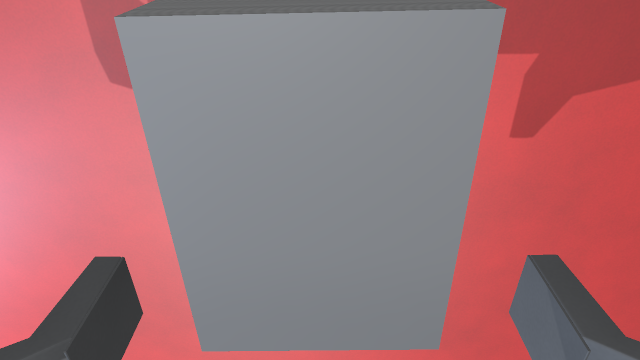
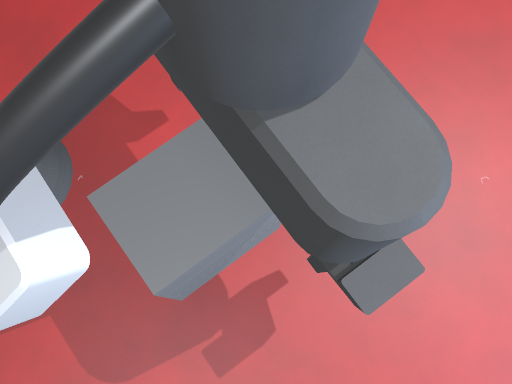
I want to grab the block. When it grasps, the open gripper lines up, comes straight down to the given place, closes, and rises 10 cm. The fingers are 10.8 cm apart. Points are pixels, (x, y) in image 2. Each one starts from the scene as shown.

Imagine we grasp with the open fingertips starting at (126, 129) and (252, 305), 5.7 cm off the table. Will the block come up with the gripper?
Yes

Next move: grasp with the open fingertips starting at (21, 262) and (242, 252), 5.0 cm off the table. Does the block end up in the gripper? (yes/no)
no

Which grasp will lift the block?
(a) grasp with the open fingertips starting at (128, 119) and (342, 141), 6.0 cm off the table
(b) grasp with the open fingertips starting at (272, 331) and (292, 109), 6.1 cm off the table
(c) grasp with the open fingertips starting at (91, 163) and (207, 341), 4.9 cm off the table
(c)
